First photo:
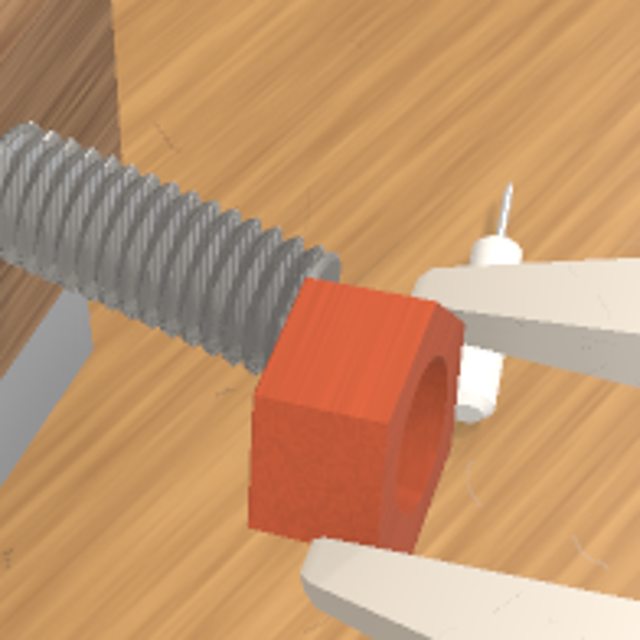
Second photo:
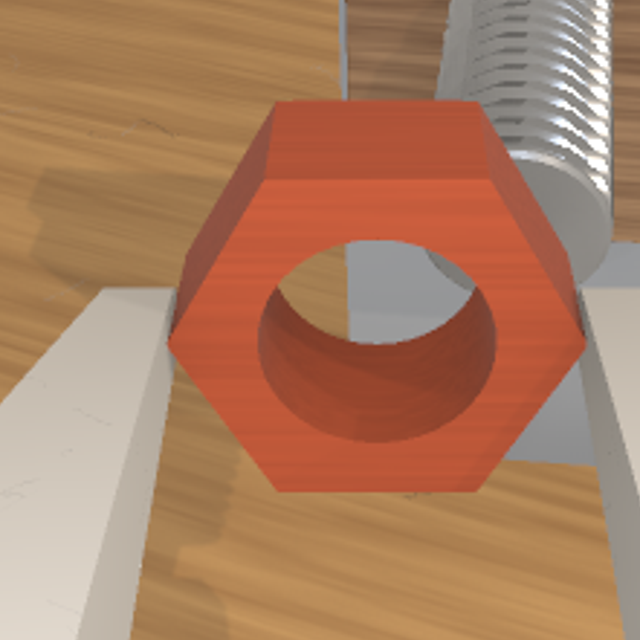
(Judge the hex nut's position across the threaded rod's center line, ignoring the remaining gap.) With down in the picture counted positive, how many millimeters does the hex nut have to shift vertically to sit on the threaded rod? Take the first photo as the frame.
-11.3 mm

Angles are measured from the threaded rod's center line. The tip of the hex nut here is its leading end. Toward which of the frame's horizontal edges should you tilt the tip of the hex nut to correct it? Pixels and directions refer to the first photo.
Toward the top edge

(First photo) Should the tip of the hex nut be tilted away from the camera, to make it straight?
No

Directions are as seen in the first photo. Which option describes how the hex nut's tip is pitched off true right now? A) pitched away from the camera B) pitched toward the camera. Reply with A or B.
A

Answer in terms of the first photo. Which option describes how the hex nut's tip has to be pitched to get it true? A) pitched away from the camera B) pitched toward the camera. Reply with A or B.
B

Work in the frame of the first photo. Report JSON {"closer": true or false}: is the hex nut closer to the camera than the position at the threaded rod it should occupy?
{"closer": true}

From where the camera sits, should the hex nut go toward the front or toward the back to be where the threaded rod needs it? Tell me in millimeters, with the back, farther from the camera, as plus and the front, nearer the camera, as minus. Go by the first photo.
+6.6 mm

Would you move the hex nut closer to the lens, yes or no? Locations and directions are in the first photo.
No
